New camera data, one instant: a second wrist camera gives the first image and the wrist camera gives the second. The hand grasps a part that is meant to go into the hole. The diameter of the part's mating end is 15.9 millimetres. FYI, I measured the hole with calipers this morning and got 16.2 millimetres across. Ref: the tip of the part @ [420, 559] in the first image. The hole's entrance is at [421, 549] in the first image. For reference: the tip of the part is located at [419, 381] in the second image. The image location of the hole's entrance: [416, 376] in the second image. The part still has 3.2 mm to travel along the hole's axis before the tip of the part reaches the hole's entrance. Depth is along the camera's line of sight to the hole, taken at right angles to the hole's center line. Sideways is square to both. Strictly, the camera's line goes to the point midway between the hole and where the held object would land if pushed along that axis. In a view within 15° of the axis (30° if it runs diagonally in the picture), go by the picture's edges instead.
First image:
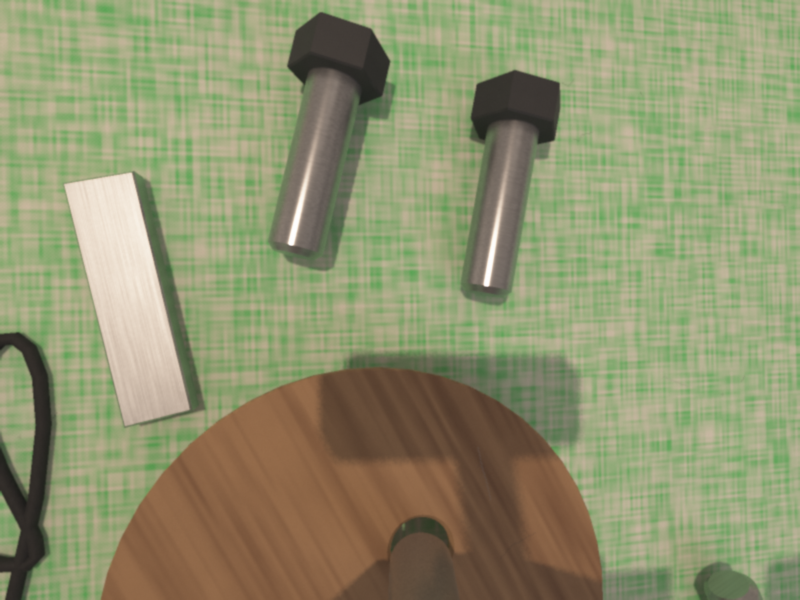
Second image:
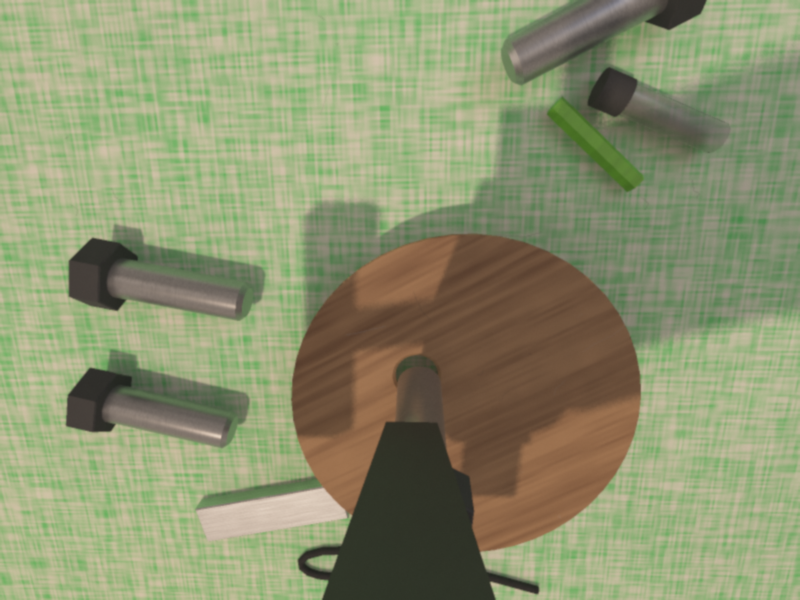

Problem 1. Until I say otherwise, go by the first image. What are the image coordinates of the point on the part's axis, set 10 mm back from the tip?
[422, 583]
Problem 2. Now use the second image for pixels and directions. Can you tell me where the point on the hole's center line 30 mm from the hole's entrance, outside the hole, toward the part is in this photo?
[416, 415]
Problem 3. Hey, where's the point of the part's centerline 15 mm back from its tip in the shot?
[419, 407]
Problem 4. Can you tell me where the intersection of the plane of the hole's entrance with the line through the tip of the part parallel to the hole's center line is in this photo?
[419, 378]
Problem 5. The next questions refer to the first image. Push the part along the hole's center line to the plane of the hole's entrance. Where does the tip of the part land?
[418, 552]
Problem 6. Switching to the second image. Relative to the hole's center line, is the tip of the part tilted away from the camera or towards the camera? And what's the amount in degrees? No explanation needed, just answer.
10 degrees towards
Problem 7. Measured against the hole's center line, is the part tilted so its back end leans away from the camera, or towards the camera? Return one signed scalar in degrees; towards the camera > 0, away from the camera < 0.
-10
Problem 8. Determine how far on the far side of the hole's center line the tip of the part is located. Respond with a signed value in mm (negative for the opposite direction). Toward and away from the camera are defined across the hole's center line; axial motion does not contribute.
0.9
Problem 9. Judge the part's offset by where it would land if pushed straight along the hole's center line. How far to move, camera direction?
0.9 mm toward the camera.
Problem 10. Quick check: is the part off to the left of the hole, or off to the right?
It's off to the right.
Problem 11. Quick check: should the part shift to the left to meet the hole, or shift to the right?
It should shift to the left.
